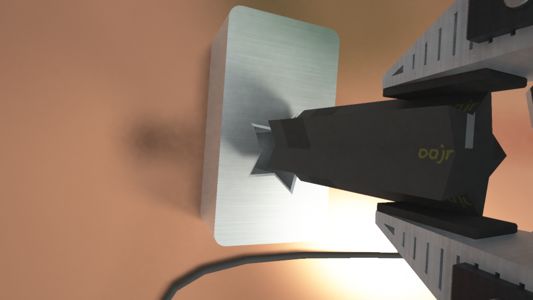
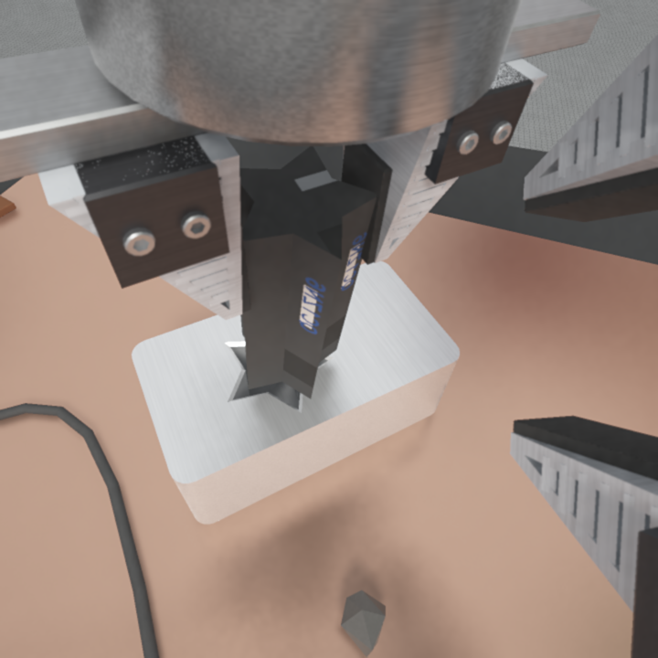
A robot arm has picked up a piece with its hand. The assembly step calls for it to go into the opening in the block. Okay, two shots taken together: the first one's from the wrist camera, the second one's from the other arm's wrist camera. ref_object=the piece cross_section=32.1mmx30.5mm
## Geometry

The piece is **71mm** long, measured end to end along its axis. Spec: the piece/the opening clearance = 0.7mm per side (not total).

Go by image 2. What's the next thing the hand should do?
Swing the piece's back end 3.2 degrees to the left and 9.0 degrees away from the viewer, pivoting on its tip. Shift the piece 4.1 mm to the left and 0.6 mm away from the viewer. Then push it straight in.
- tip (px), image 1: [293, 145]
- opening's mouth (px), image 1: [283, 152]
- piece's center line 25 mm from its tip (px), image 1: [333, 147]
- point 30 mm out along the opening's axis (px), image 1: [317, 155]
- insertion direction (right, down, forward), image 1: [-0.37, -0.04, 0.93]
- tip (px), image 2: [287, 356]
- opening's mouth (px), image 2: [275, 365]
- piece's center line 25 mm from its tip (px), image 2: [290, 317]
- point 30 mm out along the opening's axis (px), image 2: [270, 306]
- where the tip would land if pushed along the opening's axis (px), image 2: [287, 365]
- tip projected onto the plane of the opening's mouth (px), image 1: [287, 145]
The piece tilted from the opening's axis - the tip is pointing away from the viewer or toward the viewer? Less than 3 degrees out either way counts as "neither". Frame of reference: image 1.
toward
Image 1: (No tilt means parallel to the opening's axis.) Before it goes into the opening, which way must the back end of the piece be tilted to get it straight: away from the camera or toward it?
The back end must be tilted 9.5° toward the camera.
